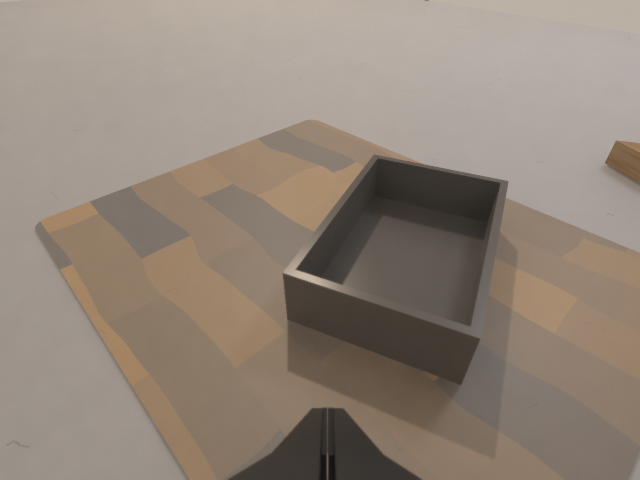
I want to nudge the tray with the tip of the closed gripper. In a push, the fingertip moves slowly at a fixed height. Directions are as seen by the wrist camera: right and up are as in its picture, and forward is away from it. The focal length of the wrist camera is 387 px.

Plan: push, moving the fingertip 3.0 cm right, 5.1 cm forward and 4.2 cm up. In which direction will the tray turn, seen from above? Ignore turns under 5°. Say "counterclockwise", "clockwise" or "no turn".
no turn

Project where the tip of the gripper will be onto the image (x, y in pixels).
[391, 275]

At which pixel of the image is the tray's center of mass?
[406, 250]
